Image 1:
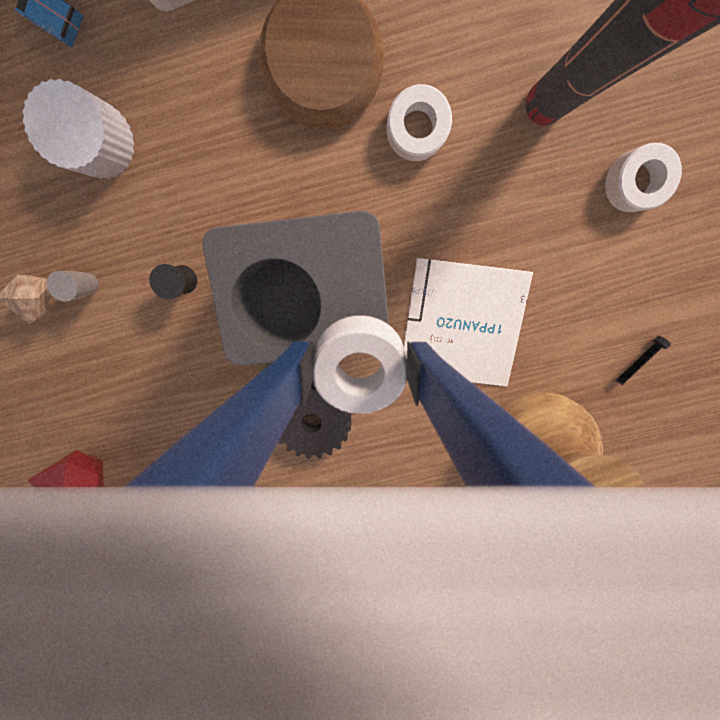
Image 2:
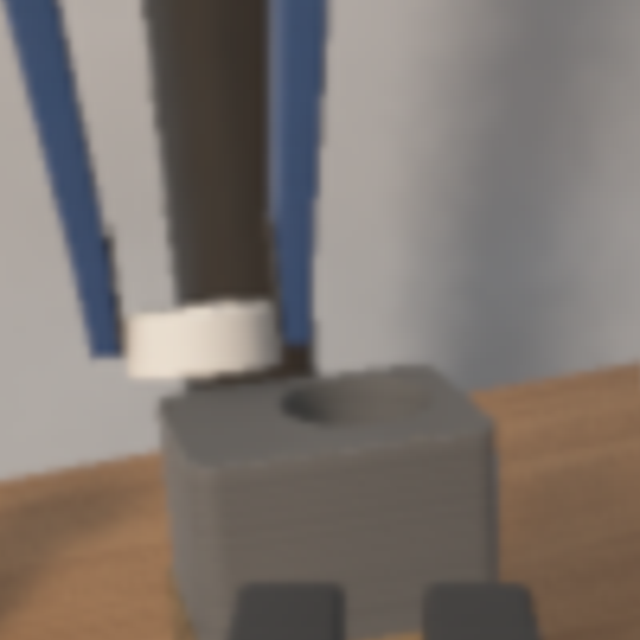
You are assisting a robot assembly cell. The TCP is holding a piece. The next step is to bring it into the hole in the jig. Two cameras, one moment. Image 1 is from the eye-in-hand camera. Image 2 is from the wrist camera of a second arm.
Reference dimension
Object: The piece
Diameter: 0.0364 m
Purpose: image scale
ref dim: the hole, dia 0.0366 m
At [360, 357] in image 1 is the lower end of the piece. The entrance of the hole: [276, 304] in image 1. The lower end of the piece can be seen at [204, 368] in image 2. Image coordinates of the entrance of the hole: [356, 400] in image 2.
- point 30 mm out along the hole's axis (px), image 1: [257, 315]
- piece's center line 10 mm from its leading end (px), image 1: [359, 369]
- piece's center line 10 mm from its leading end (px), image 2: [199, 326]
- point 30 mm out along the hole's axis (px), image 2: [350, 273]
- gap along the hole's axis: 0.50 cm
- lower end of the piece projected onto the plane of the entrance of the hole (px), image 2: [205, 388]
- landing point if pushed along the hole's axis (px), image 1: [360, 354]

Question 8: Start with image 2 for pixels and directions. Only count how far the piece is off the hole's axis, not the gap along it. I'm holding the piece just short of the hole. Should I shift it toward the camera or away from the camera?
I should shift it toward the camera.

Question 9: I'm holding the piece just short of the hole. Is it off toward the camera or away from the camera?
It's off away from the camera.

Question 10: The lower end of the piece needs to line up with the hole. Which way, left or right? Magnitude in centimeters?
right, 3.57 cm

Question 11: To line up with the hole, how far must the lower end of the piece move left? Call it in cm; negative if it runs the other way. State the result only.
-3.57

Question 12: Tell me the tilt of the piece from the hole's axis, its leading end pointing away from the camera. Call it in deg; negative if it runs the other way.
-12

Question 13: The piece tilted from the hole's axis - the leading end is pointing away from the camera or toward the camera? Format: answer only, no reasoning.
toward
